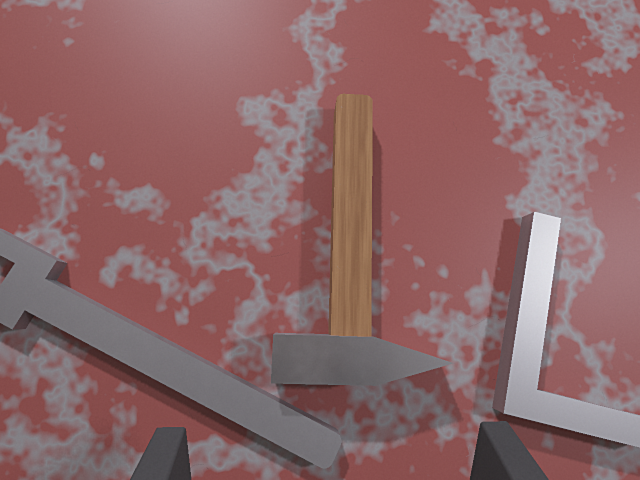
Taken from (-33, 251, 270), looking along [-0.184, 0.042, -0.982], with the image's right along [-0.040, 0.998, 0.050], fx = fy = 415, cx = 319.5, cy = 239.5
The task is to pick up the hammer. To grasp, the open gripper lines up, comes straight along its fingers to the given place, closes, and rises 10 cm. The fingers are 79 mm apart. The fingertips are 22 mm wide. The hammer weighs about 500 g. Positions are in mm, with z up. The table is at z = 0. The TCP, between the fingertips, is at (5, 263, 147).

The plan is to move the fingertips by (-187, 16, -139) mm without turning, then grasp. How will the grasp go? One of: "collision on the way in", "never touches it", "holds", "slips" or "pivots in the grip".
pivots in the grip

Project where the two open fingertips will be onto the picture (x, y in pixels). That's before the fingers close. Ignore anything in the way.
(291, 96) and (405, 98)

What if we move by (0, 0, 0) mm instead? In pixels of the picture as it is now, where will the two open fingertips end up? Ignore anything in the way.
(190, 458) and (475, 452)

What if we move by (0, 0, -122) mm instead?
(245, 385) and (385, 383)

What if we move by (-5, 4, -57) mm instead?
(237, 400) and (427, 397)

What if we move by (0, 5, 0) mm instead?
(209, 458) and (493, 452)
